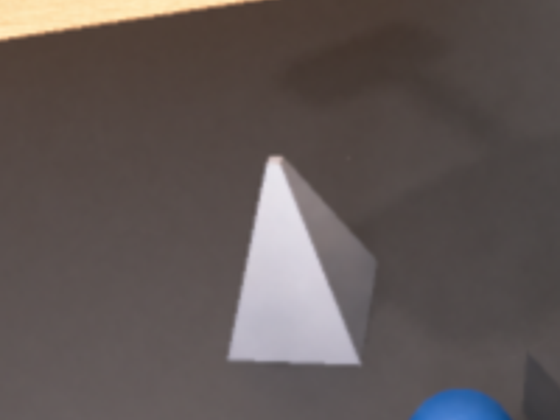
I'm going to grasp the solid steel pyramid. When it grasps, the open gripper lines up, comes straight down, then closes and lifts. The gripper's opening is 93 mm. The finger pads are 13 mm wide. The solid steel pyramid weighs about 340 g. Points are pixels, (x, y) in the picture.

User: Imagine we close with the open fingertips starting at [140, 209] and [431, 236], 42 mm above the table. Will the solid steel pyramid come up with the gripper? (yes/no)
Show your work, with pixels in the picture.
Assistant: Way in: clear.
The fingers overlap it by 24 mm from their tips.
Width at the pads: 18 mm
Once gripped, the pads press on it about 15° from head-on.
Weight: about 340 g
Center of mass: [299, 272], 2 mm horizontally from the middle of where it's gripped
The pads can hold that.
Answer: yes
